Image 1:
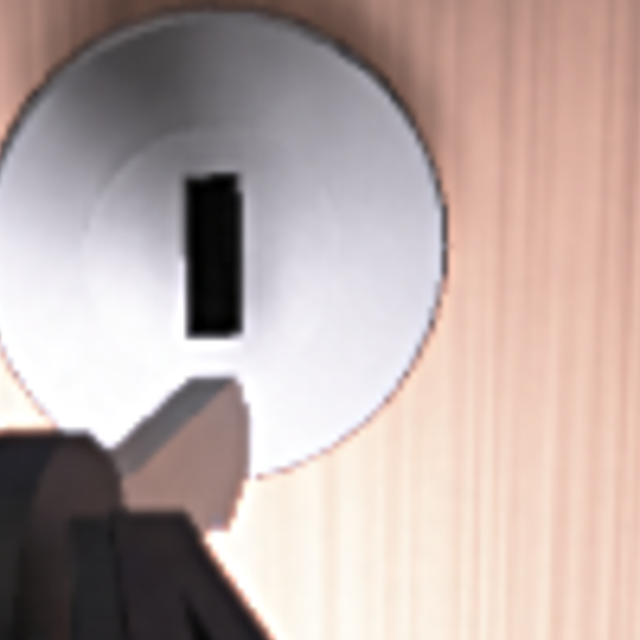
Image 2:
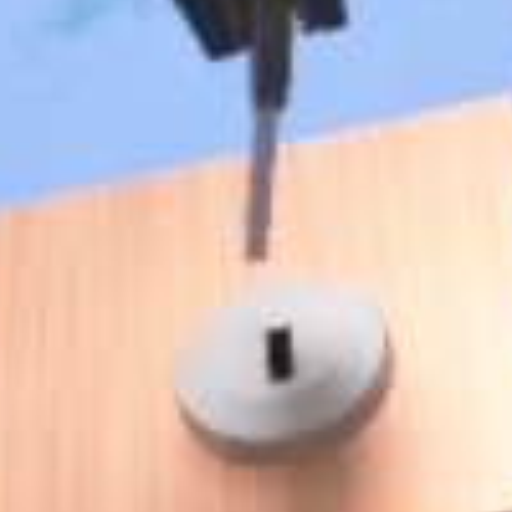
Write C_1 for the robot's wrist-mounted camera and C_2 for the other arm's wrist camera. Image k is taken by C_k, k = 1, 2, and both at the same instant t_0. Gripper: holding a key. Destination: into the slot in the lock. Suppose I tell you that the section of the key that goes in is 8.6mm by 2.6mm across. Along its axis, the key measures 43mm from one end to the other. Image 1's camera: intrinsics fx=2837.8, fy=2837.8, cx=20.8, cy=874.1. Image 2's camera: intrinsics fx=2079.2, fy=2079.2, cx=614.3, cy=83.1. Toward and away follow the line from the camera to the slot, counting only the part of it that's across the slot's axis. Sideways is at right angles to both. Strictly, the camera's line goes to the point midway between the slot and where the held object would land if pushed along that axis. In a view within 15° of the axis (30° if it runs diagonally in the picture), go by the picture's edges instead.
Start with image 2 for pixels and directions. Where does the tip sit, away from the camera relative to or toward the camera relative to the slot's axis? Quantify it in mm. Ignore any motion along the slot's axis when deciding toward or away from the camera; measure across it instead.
away, 8 mm

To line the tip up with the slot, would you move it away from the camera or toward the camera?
toward

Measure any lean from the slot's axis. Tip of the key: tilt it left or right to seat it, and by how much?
Right by 16°

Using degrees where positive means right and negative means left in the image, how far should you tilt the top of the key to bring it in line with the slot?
-16°
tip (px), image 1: [230, 438]
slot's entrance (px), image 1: [213, 257]
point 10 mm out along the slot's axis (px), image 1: [219, 293]
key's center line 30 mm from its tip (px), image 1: [65, 605]
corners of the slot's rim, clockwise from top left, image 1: [182, 175], [241, 172], [243, 337], [185, 339]
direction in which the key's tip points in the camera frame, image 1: [0.31, -0.39, 0.87]
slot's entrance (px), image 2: [279, 354]
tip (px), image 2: [253, 255]
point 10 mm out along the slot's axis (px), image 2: [260, 297]
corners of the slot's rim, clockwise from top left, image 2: [264, 330], [290, 324], [295, 379], [268, 385]
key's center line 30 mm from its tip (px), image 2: [267, 59]
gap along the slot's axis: 10 mm
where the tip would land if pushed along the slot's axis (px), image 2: [271, 309]
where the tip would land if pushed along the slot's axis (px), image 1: [223, 396]

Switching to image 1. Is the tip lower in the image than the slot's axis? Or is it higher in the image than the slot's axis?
lower

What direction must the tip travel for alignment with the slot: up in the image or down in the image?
up

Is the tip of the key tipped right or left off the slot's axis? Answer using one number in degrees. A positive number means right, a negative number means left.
17

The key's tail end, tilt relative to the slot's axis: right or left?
left
